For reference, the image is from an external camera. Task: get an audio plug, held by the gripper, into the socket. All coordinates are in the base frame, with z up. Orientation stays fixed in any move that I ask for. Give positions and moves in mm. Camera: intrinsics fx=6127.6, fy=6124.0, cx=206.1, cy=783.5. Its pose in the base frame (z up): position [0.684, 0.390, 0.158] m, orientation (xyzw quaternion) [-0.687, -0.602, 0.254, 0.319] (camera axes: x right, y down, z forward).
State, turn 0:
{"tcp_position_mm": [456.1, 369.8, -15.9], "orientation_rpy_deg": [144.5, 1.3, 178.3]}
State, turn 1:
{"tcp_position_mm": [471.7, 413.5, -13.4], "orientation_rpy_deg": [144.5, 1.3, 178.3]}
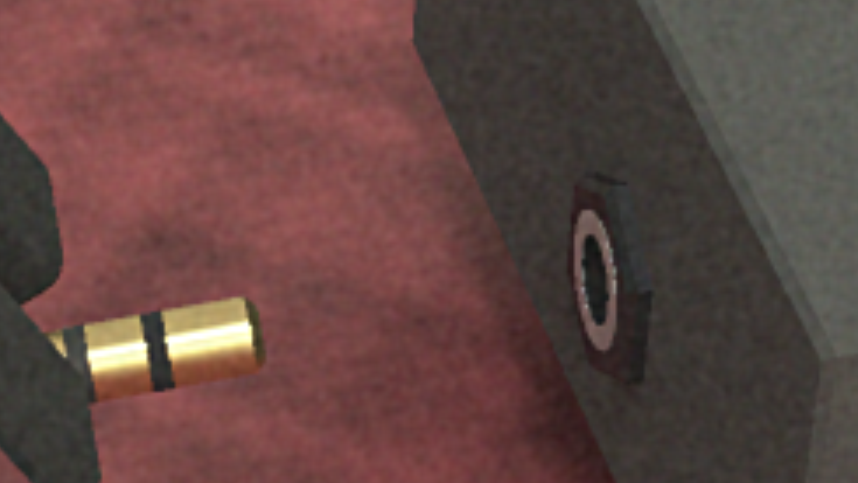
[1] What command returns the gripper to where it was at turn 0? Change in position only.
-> [-15.6, -43.7, -2.5]
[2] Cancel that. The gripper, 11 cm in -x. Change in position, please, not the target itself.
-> [-110.0, 0.0, 0.0]
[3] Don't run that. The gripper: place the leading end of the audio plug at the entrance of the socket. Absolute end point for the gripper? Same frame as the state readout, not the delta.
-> [469.6, 429.0, -13.2]
